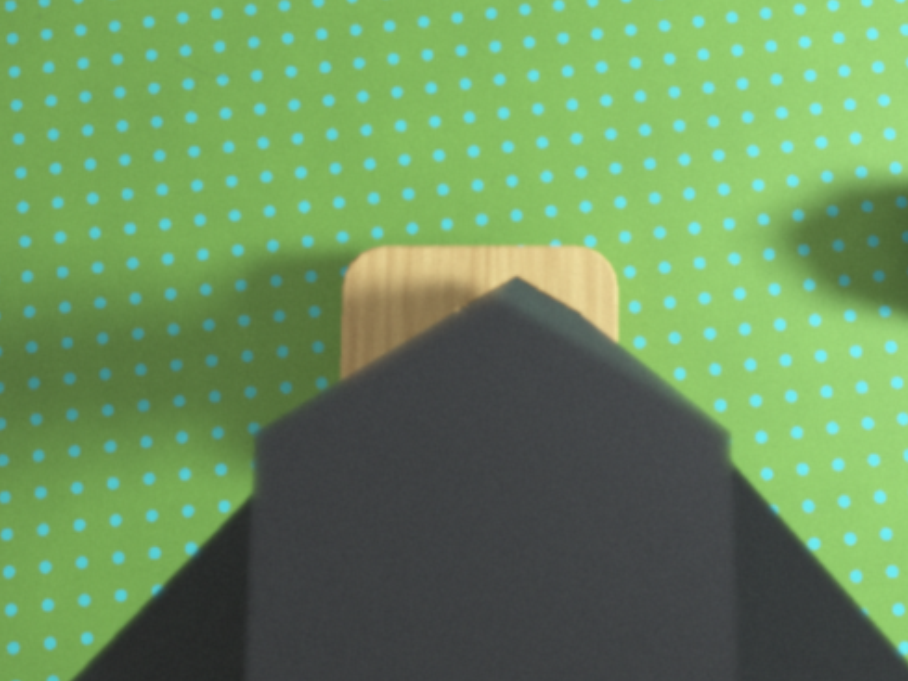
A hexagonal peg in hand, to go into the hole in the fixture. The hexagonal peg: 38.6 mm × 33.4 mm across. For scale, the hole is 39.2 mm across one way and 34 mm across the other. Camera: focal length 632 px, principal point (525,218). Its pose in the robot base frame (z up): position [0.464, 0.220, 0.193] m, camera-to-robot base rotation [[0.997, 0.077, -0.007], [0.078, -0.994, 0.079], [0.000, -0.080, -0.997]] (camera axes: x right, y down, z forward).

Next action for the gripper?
It's lined up and straight, so push it straight in.
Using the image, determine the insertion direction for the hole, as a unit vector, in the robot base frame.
[0.00, 0.00, -1.00]
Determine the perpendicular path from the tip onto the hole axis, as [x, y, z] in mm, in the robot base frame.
[0.0, 0.0, 0.0]
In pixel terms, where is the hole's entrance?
(516,351)
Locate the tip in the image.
(516,356)
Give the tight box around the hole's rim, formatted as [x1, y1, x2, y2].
[450, 279, 582, 423]
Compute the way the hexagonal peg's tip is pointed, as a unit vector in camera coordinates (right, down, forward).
[0.00, 0.08, 1.00]
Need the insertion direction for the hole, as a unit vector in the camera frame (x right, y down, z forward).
[0.00, 0.08, 1.00]
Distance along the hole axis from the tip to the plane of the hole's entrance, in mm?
Can't tell exactly from nearly end-on: roughly 1 to 19 mm. A side view would help.
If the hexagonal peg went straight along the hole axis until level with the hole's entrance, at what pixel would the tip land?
(516,351)
